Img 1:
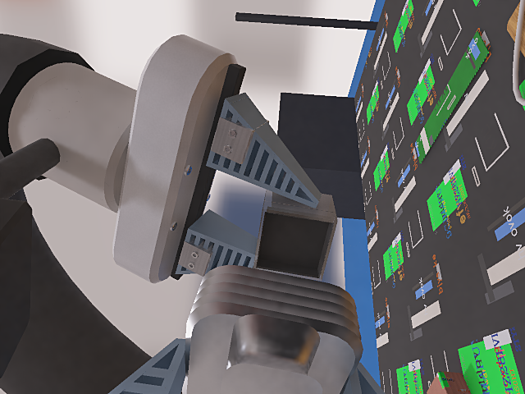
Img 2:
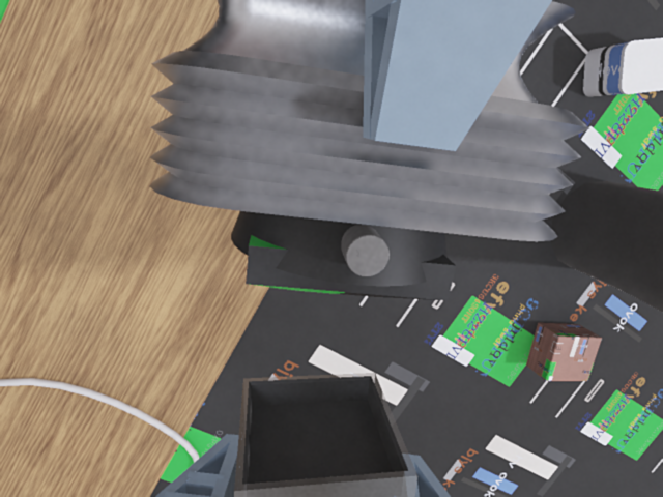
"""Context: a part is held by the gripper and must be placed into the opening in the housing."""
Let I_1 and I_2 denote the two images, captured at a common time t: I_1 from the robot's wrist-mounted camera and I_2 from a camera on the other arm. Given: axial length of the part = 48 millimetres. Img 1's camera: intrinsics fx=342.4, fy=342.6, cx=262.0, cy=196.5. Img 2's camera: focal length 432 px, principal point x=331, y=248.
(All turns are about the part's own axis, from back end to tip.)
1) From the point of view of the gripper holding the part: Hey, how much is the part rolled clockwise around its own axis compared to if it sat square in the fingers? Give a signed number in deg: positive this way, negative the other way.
6

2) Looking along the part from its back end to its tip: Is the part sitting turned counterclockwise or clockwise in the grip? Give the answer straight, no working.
clockwise
